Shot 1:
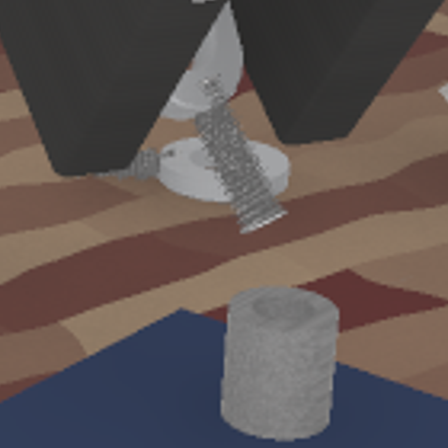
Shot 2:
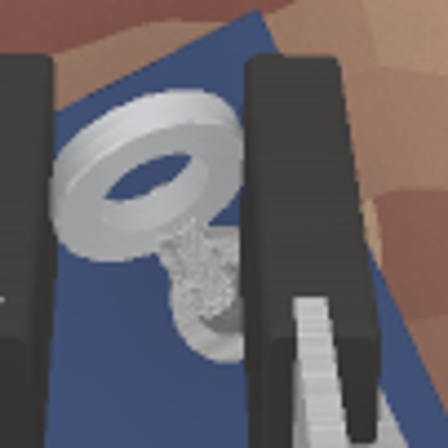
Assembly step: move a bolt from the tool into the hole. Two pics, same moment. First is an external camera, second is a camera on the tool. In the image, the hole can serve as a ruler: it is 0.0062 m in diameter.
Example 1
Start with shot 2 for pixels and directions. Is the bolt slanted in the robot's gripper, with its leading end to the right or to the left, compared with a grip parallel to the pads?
Right

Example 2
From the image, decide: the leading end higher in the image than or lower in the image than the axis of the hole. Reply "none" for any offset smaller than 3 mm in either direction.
none

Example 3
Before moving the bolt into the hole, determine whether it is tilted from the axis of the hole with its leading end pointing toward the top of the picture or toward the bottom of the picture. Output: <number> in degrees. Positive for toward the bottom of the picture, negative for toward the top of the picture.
30

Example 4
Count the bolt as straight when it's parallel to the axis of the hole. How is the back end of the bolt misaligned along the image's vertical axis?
Tilted up

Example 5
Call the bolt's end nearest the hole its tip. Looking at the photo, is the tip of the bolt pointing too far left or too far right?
It's pointing too far right.

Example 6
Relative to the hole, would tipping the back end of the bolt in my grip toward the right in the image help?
Yes

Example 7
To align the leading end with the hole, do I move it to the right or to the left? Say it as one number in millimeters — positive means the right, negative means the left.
1.8
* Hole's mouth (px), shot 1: [283, 308]
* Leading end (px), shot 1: [264, 223]
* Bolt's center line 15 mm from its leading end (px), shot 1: [196, 82]
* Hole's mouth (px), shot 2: [226, 298]
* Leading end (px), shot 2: [210, 289]
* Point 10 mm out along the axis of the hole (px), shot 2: [231, 313]
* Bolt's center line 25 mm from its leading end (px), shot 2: [134, 151]
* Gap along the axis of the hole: 8.4 mm
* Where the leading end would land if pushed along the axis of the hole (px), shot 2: [207, 278]
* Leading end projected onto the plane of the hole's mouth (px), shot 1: [258, 304]

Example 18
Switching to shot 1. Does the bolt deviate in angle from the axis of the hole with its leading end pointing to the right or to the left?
Right

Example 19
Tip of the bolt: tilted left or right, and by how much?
Right by 30°

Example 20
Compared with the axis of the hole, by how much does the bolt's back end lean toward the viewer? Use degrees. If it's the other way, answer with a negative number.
-18
